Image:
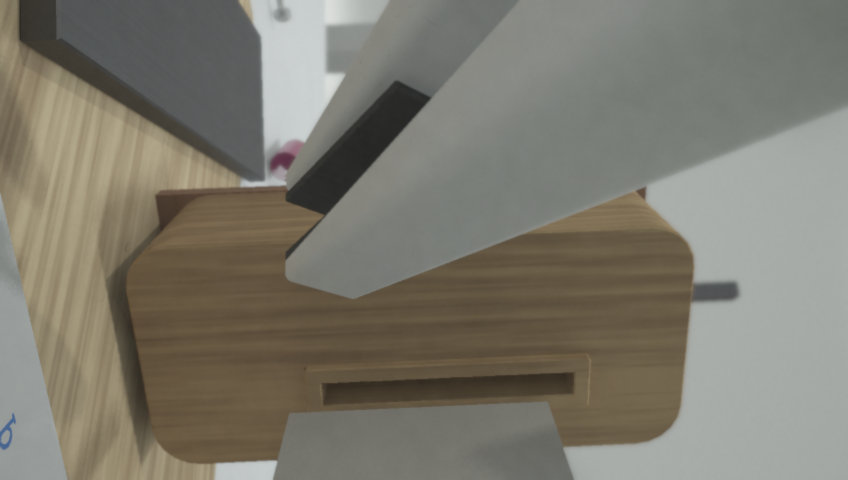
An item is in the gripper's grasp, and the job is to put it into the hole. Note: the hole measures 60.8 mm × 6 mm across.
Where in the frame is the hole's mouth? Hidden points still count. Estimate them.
(448, 389)

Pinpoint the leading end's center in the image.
(419, 416)

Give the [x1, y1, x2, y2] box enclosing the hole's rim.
[321, 372, 574, 405]

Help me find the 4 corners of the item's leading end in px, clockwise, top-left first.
(289, 412), (547, 401), (546, 420), (291, 432)

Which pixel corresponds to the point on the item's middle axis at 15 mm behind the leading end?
(421, 456)

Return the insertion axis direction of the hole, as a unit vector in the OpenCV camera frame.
[-0.03, -0.34, 0.94]

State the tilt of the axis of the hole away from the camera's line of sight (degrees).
32°

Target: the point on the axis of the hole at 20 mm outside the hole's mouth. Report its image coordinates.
(453, 439)

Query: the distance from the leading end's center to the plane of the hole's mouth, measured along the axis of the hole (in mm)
6.1 mm

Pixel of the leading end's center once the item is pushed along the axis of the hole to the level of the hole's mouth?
(418, 402)

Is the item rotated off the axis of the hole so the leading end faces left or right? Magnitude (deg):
0°

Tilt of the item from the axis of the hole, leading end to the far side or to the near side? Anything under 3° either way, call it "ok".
ok

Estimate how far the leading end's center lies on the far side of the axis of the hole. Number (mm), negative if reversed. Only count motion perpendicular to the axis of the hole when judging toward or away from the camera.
3.0
